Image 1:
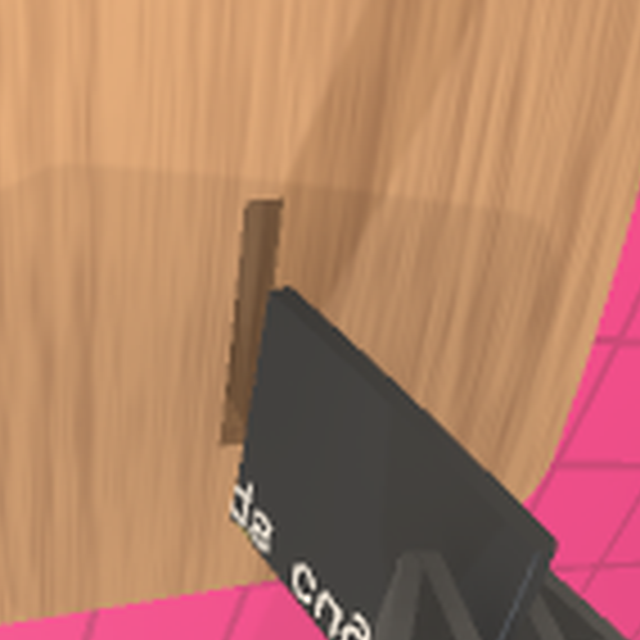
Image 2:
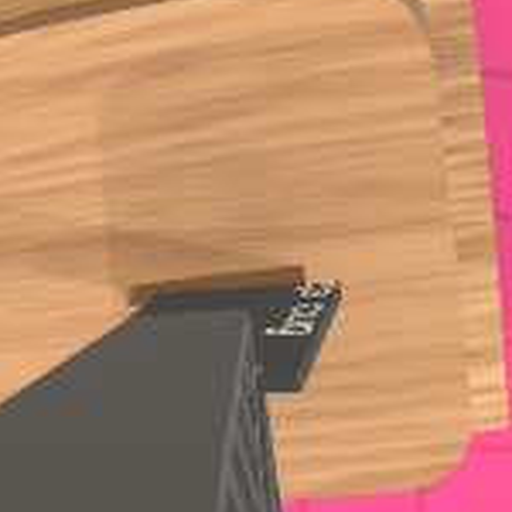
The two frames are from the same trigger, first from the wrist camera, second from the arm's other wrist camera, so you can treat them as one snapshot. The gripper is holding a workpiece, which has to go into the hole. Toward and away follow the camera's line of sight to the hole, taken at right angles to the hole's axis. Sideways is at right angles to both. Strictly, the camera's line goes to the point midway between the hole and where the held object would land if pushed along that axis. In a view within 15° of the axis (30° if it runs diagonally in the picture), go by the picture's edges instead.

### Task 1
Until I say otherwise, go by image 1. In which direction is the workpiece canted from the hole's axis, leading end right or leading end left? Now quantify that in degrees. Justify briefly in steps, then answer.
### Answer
Leading end at [257, 408]
20 mm back along its center line: [397, 561]
If it were straight, that would be at [346, 578]
The difference has a component of 53.3 px right
At about 13.34 px/mm, that's 53.3 / 13.34 = 4.0 mm
Its back end leans asin(4.0 / 20) = 12° that way, so its leading end points left
Answer: 12° left

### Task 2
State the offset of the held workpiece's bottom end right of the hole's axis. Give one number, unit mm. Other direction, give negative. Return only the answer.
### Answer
-2.7

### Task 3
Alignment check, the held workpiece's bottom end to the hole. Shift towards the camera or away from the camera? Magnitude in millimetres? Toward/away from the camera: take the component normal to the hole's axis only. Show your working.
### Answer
Image 1: leading end at [257, 408], hole at [250, 331]
Image 2: leading end at [248, 294], hole at [212, 286]
Let g be the gap along the axis, d the offset away from image 1's camera, and s the offset to the right in image 1
s ≈ -2.7 mm
In image 1 it looks 5.9 mm out along the axis: 0.66 g + 0.75 d + 0.02 s = 5.9
In image 2 it looks -0.9 mm out along the axis: 0.5 g - 0.76 d - 0.4 s = -0.9
Solving: g = 3.5 mm, d = 4.9 mm
Answer: 4.9 mm towards
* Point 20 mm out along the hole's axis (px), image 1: [341, 491]
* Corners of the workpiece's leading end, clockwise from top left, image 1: [267, 289], [288, 284], [248, 510], [229, 516]
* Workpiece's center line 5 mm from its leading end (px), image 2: [239, 305]
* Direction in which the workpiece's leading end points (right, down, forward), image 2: [0.08, -0.28, 0.96]
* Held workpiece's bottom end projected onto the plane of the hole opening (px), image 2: [252, 281]
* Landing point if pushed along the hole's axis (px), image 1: [244, 383]

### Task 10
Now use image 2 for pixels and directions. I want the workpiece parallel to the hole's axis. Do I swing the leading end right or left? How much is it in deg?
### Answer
7° left

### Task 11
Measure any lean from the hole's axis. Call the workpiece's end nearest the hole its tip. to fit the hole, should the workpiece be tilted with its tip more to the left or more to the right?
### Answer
left
